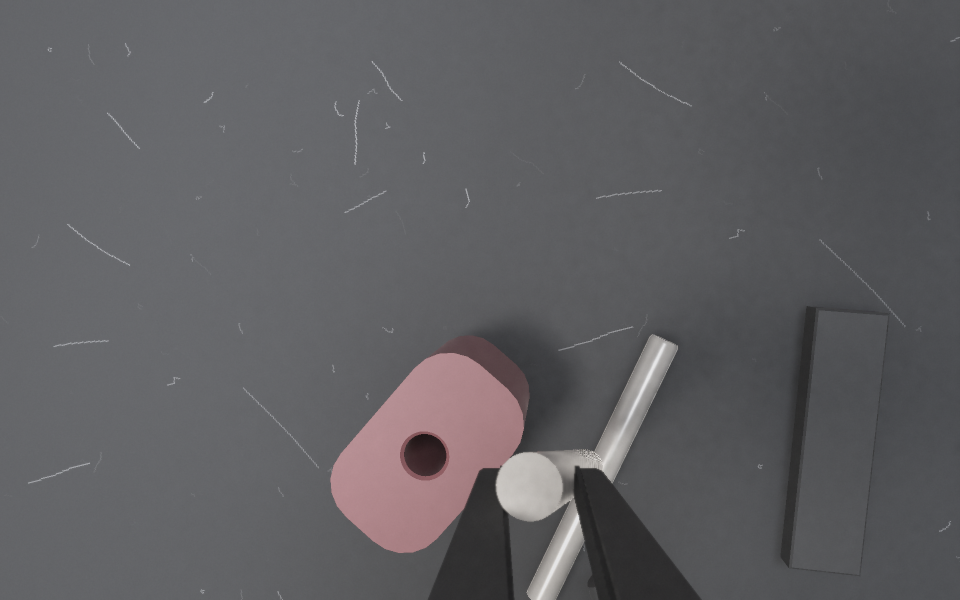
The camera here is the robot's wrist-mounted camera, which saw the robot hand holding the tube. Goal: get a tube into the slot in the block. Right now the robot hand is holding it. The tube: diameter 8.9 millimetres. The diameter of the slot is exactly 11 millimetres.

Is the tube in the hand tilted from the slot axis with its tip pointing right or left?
Right
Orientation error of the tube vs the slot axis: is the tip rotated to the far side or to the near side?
Far side
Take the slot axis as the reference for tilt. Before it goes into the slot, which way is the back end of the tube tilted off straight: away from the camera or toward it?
The back end is tilted 12° toward the camera.
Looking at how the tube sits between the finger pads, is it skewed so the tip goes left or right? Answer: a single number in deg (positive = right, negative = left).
13
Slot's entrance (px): (424, 456)
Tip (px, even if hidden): (585, 467)
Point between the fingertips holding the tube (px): (539, 480)
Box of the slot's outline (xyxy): [403, 434, 445, 477]
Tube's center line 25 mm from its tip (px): (575, 470)
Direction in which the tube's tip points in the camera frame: [0.22, 0.19, 0.96]
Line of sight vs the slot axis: 19 degrees
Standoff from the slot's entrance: 1.3 mm
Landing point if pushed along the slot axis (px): (585, 465)
